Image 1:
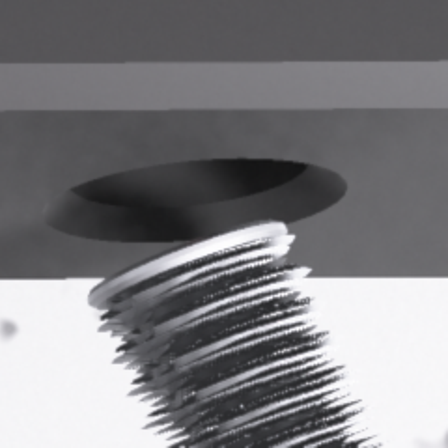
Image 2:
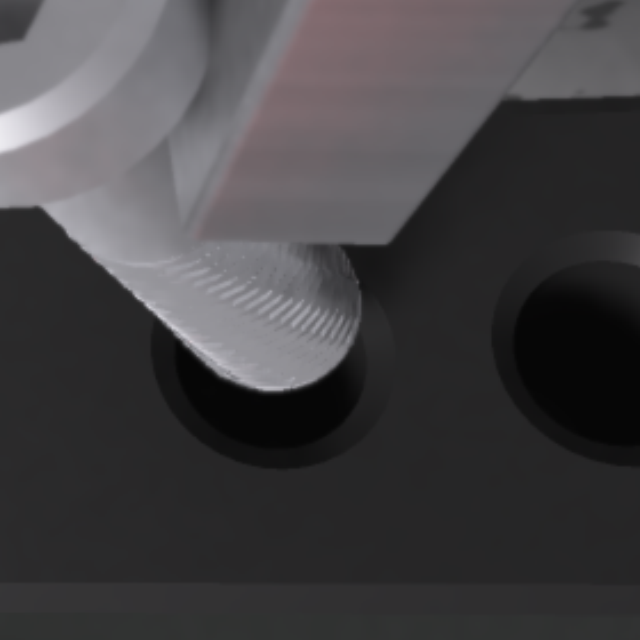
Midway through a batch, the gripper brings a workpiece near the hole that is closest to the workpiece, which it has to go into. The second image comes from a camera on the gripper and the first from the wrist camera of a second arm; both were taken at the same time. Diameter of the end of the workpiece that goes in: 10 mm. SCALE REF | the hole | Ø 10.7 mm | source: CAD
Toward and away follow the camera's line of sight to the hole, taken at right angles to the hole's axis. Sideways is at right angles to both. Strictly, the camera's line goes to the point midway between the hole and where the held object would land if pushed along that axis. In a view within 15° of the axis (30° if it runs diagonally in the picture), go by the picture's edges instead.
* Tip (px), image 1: (182, 258)
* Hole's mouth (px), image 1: (191, 203)
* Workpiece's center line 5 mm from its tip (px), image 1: (230, 360)
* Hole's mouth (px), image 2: (272, 352)
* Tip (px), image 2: (274, 308)
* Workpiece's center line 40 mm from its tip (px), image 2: (77, 85)
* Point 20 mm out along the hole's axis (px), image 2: (312, 260)
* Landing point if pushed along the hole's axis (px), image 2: (270, 317)
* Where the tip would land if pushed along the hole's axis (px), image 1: (175, 216)
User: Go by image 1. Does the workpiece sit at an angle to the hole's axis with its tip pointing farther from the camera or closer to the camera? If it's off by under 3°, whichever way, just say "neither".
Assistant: Closer
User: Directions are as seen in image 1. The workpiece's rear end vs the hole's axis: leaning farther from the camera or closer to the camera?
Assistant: Farther
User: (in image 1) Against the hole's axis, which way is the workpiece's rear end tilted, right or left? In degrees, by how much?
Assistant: Right, 16°
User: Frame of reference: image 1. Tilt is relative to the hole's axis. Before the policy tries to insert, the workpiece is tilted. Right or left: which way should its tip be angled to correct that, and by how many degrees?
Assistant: Right, 16 degrees
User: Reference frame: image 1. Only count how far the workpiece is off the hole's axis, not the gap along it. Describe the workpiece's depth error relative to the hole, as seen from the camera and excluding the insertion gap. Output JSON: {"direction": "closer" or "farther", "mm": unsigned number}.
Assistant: {"direction": "farther", "mm": 1.9}
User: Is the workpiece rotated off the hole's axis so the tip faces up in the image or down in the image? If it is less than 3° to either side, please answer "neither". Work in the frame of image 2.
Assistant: neither
